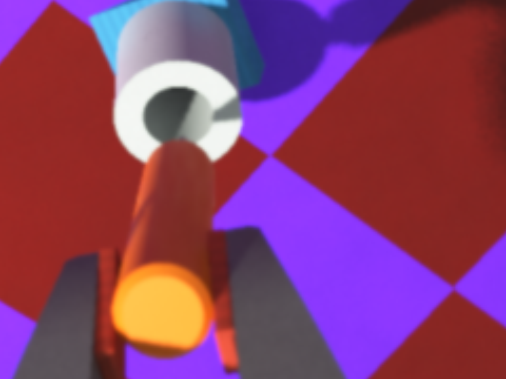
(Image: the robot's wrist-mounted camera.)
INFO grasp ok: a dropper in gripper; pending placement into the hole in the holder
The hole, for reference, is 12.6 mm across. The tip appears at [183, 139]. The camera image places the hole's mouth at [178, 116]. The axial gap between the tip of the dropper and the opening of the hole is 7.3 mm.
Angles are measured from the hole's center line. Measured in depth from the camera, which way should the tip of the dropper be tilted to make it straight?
Toward the camera
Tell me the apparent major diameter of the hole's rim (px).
72 px
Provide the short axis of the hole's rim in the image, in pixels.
61 px
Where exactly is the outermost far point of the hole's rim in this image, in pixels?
[179, 147]
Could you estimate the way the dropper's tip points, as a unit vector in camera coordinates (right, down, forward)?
[0.09, -0.09, 0.99]
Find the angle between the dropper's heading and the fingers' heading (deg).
19°
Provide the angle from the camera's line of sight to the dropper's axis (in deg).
14°
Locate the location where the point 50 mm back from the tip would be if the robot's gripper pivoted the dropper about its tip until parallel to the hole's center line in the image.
[195, 356]
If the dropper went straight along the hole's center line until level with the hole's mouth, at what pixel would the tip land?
[182, 116]
